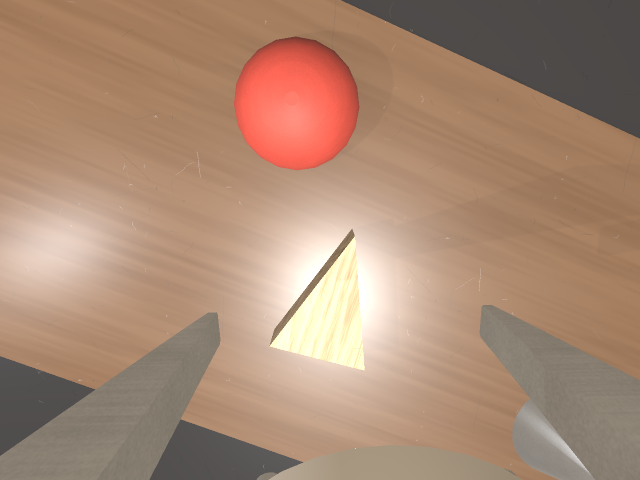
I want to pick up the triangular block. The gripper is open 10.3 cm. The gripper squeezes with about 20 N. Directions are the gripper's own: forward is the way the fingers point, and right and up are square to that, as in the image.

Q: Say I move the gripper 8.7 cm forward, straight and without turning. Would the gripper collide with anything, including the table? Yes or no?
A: Yes

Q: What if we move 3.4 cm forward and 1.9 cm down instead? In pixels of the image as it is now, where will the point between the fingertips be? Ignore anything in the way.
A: [345, 326]

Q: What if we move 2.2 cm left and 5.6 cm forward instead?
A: [302, 277]
